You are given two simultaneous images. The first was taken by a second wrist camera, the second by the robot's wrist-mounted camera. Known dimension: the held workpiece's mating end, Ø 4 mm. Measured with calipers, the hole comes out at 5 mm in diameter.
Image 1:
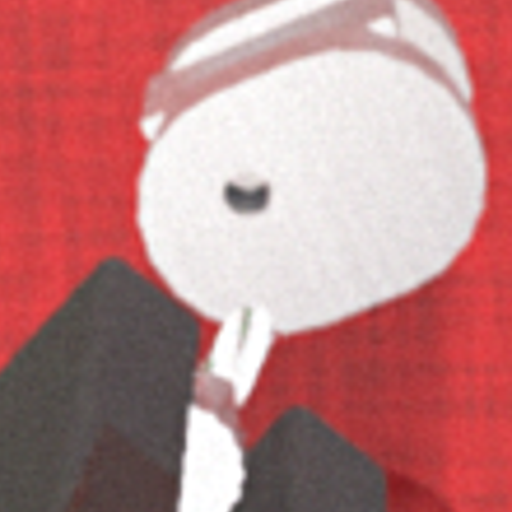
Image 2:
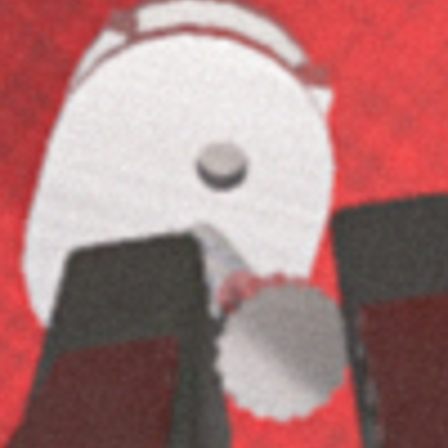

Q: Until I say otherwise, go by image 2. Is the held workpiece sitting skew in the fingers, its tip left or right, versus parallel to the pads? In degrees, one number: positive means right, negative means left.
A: -12
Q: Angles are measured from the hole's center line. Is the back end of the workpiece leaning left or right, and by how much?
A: Right, 12°
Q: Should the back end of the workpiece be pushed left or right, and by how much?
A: Left, 12°
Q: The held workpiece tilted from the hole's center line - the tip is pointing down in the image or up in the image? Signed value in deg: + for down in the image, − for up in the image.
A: 2
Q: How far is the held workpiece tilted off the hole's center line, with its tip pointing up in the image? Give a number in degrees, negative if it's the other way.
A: -2
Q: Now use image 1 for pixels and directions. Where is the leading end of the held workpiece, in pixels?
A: (252, 326)
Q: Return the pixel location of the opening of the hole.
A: (247, 193)
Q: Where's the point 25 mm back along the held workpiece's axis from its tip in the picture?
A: (194, 435)
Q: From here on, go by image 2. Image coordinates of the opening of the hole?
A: (222, 166)
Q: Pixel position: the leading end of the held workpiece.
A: (200, 243)
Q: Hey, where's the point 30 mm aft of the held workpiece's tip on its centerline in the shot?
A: (282, 347)
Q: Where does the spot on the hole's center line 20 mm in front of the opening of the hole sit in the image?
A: (220, 224)
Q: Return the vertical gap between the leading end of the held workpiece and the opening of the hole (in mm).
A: 25.3 mm
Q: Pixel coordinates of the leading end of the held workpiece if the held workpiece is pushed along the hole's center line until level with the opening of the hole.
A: (204, 168)
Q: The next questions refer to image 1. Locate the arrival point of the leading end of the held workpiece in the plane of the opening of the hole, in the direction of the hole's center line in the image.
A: (258, 204)
